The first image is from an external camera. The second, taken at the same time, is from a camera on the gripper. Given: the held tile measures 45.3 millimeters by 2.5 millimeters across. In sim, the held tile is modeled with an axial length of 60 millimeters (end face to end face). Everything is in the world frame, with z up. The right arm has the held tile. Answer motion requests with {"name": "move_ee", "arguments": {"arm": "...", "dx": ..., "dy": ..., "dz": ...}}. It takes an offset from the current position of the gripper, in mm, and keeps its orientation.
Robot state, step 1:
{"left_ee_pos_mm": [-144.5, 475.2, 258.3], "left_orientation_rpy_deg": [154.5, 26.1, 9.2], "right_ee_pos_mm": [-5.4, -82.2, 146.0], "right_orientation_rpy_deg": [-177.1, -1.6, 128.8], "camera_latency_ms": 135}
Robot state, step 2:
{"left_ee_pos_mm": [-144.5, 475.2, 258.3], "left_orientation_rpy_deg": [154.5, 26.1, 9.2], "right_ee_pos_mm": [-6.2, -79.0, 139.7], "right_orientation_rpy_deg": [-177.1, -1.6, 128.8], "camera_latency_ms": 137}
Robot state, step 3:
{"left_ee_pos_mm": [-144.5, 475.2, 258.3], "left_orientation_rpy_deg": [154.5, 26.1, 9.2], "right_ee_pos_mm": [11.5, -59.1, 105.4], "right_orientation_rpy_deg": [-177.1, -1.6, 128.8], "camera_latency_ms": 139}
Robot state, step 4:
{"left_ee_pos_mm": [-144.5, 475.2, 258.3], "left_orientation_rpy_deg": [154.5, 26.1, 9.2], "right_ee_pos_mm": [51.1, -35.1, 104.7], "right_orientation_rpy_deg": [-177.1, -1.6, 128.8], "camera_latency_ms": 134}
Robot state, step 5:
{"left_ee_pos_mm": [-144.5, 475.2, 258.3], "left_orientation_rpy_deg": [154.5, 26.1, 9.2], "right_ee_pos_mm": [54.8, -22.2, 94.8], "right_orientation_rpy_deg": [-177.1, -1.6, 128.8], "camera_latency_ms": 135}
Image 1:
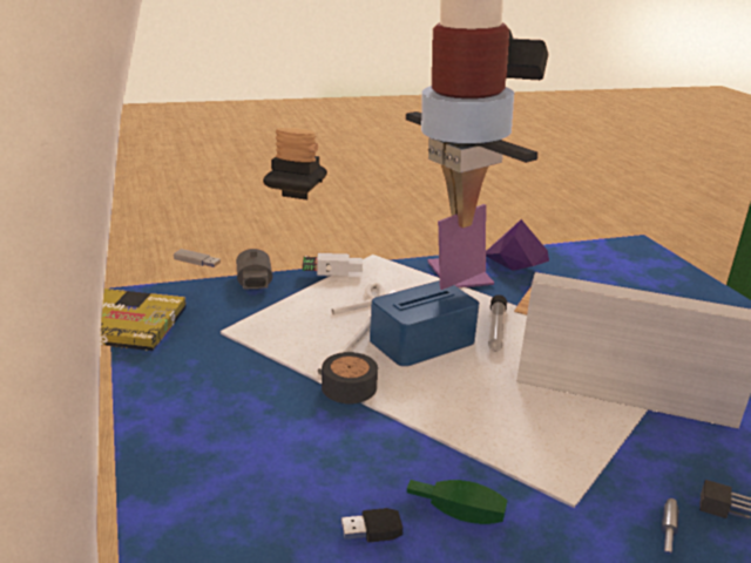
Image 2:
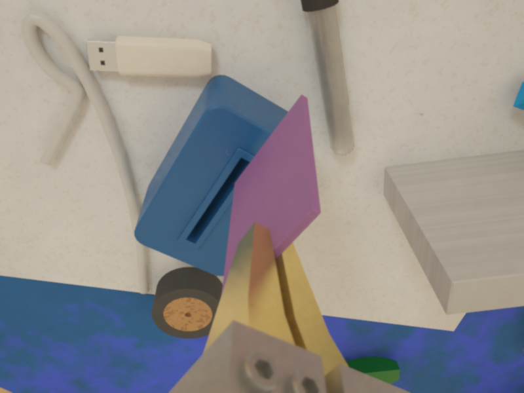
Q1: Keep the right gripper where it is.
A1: {"name": "move_ee", "arguments": {"arm": "right", "dx": 0.0, "dy": 0.0, "dz": 0.0}}
